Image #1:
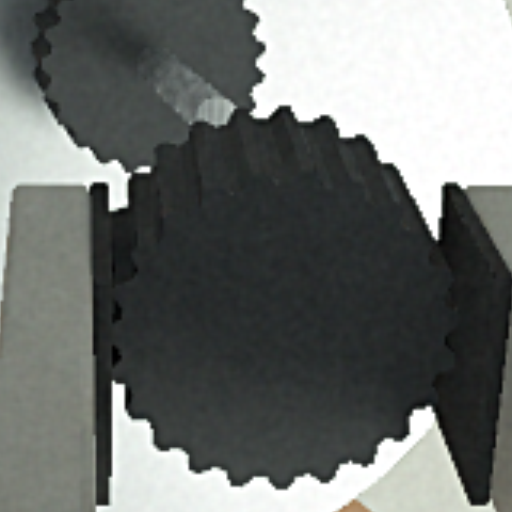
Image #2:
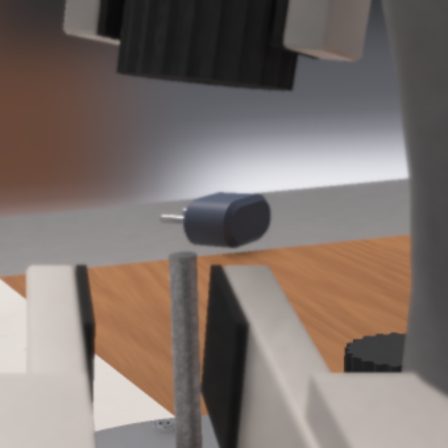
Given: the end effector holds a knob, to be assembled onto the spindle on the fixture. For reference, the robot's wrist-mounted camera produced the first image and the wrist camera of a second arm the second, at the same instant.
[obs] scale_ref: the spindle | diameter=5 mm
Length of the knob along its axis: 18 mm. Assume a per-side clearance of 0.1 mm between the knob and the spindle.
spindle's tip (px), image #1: [216, 119]
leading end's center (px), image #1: [262, 258]
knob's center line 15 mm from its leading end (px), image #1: [279, 323]
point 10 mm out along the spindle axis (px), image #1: [234, 135]
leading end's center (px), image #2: [203, 81]
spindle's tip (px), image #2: [182, 254]
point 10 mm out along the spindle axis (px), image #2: [181, 199]
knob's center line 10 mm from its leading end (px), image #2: [211, 23]
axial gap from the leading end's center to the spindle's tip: 29.8 mm
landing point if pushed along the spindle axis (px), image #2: [207, 245]
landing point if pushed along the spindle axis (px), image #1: [206, 193]

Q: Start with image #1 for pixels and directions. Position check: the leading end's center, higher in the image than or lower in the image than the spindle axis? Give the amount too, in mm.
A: lower, 8.5 mm

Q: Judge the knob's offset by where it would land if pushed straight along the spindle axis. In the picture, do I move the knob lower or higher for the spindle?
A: Move it higher in the picture.

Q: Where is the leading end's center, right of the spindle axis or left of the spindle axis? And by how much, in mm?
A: left, 1.0 mm

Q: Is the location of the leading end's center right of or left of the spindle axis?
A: left

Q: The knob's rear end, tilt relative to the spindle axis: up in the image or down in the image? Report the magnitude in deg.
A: down, 8°

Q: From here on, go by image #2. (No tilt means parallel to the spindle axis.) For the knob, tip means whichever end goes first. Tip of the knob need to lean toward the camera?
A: No
